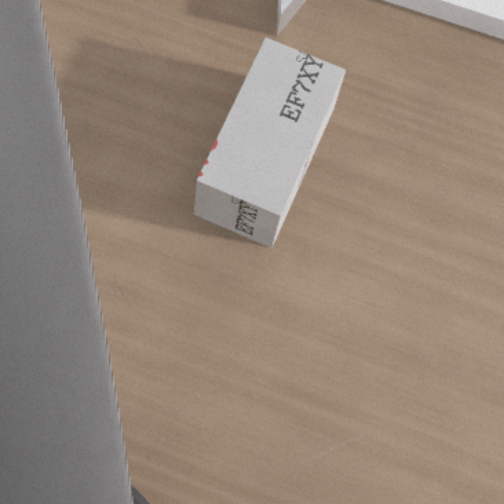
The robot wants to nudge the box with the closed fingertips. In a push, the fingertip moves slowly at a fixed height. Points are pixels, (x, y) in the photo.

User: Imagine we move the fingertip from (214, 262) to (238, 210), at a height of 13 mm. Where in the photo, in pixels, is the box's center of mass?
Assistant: (268, 142)

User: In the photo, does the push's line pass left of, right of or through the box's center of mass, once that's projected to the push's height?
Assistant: Through it

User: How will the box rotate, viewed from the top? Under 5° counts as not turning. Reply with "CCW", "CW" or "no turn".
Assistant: no turn
